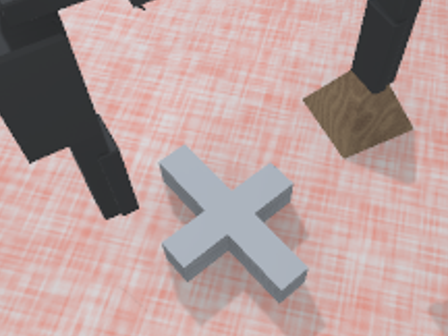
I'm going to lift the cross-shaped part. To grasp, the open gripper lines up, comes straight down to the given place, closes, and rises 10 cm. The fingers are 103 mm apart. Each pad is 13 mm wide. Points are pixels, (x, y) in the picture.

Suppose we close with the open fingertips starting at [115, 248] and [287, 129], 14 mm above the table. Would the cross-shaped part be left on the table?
No
